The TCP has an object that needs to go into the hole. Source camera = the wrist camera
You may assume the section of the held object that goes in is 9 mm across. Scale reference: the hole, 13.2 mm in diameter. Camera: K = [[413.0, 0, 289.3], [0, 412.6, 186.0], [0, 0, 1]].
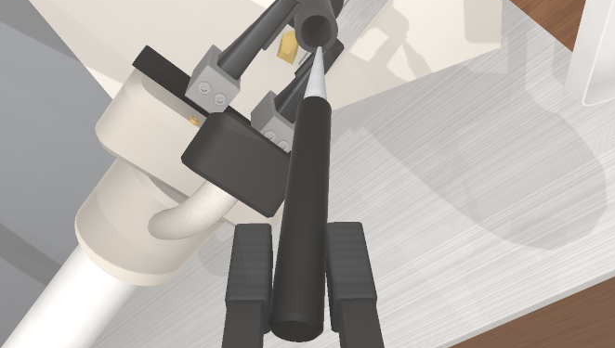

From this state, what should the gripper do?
Swing the object's back end 7° right and 6° toward the camera, pivoting on its tip. Shift the object 5.4 mm toward the camera. Then guide it straight in.
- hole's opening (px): [316, 31]
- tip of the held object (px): [319, 48]
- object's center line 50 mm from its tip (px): [313, 121]
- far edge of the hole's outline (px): [319, 47]
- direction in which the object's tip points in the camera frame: [0.09, -0.71, 0.70]
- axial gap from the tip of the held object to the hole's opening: 4.1 mm
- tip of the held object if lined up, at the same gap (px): [317, 35]
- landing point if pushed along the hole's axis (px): [319, 44]
